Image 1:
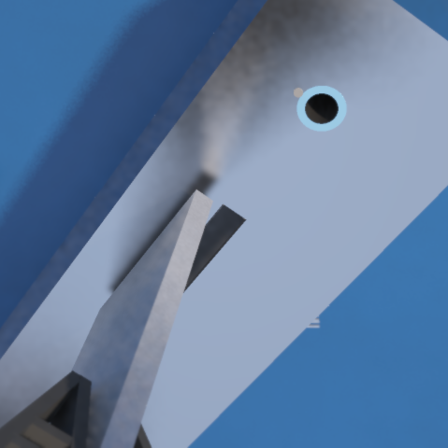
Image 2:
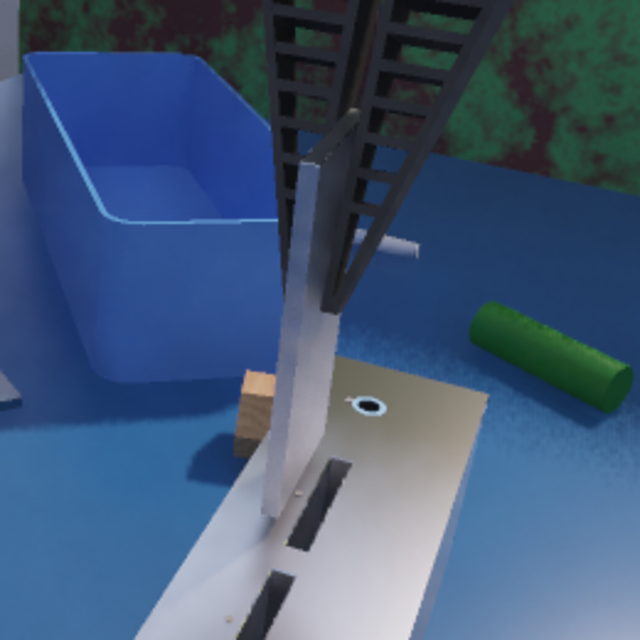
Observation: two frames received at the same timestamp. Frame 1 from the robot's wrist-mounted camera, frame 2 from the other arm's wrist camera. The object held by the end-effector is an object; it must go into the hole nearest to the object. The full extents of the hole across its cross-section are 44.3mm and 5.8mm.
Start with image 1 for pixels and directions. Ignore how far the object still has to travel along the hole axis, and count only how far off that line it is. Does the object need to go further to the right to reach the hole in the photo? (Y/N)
Y

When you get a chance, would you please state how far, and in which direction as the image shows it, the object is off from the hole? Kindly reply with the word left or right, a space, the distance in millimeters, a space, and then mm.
left 7 mm

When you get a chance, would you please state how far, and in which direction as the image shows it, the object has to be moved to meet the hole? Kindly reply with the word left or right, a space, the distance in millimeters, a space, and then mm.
right 7 mm

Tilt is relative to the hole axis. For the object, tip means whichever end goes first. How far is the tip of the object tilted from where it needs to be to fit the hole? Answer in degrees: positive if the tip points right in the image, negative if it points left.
+2°

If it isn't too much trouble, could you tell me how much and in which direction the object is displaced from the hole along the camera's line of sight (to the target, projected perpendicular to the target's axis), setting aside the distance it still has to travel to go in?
6 mm toward the camera

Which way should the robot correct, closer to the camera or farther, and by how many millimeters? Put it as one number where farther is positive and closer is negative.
+6 mm
